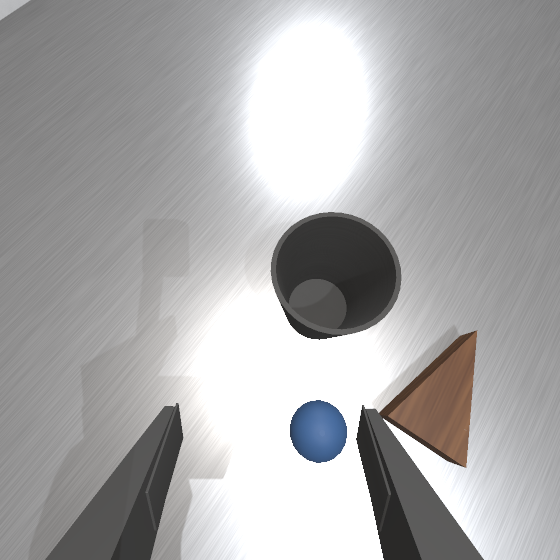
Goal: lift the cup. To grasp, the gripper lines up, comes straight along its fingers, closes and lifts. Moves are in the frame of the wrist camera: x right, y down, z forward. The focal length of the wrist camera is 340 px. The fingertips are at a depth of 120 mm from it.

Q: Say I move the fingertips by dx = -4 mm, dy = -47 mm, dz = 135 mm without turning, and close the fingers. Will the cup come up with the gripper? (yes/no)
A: no

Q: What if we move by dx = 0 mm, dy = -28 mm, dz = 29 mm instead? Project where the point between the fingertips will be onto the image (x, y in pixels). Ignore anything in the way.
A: (272, 331)

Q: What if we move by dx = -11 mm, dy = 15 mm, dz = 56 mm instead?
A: (252, 406)

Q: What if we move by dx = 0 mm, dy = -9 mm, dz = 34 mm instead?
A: (272, 370)
